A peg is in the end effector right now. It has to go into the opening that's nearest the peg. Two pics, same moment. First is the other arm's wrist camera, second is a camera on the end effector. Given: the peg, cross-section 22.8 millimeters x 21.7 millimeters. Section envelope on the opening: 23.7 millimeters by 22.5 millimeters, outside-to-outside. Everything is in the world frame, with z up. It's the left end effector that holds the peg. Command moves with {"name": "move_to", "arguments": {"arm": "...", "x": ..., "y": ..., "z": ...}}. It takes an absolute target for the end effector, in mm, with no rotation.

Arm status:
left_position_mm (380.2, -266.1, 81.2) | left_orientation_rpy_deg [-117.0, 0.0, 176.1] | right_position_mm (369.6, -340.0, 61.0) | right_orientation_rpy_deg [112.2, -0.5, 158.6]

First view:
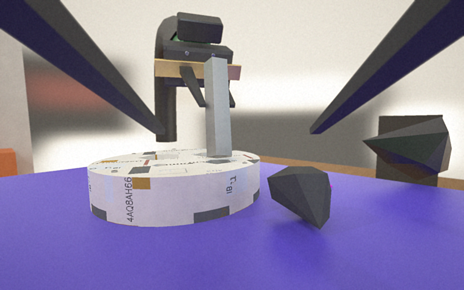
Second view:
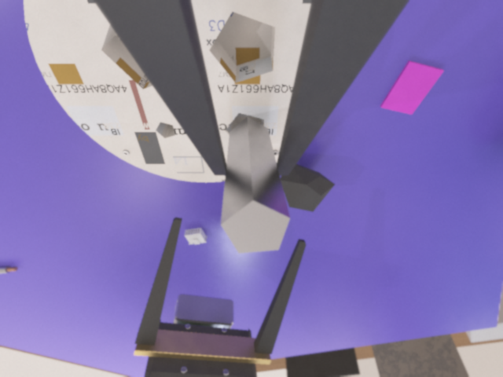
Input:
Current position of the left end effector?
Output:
(380.2, -266.1, 81.2)
